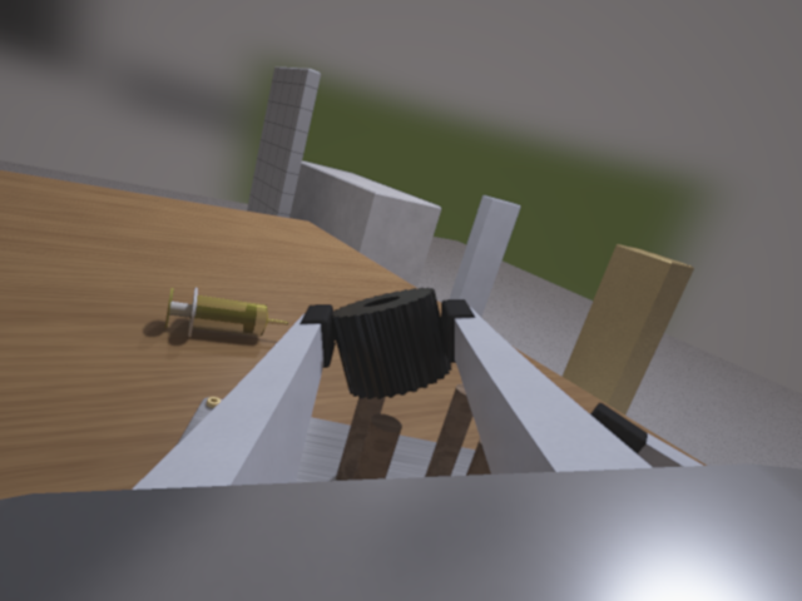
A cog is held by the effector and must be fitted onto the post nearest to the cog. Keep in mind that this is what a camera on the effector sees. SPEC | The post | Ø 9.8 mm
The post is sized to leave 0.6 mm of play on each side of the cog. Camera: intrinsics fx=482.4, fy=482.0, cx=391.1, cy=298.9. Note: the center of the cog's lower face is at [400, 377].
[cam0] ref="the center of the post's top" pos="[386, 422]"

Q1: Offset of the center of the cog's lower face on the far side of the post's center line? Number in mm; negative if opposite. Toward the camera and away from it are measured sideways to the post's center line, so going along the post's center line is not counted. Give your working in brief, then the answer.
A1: Leading end at [400, 377], post at [386, 422]
Gap along the axis ≈ 14.8 mm
Pushed straight on, it lands at [386, 420]
Its miss has a component of 2.7 px away from the camera
Scale that way ≈ 1.66 px/mm
Offset = 2.7 / 1.66 = 1.6 mm
Answer: 1.6
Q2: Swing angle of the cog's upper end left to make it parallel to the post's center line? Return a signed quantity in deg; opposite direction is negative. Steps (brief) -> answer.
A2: Leading end at [400, 377]
20 mm back along its center line: [384, 313]
If it were straight, that would be at [419, 316]
The difference has a component of 34.4 px left
At about 3.46 px/mm, that's 34.4 / 3.46 = 9.9 mm
Its upper end leans asin(9.9 / 20) = 30° that way, so its leading end points right
Answer: -30
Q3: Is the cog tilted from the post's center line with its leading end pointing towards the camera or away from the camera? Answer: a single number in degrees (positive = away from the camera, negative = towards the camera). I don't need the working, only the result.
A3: -4
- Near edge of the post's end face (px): [384, 430]
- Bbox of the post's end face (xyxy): [371, 413, 402, 432]
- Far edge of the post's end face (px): [389, 415]
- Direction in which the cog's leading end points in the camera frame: [0.23, 0.96, 0.15]
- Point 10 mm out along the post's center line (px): [395, 394]
